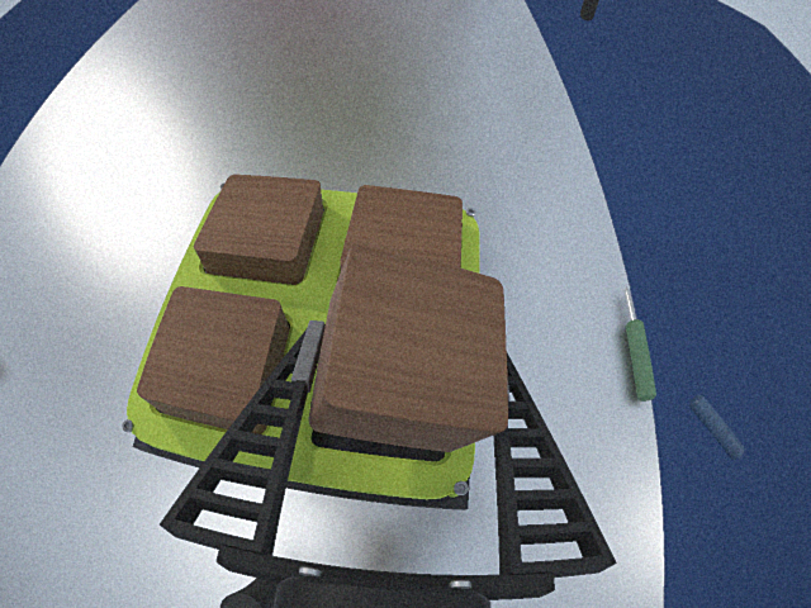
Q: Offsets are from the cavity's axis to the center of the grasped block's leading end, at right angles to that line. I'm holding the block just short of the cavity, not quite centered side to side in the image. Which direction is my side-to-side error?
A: Rightward.
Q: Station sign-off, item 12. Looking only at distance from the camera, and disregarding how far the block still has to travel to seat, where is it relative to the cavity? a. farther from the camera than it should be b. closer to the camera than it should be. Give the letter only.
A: b
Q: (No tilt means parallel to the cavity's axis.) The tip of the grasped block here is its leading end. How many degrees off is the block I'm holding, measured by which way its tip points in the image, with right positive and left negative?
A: -15.2°
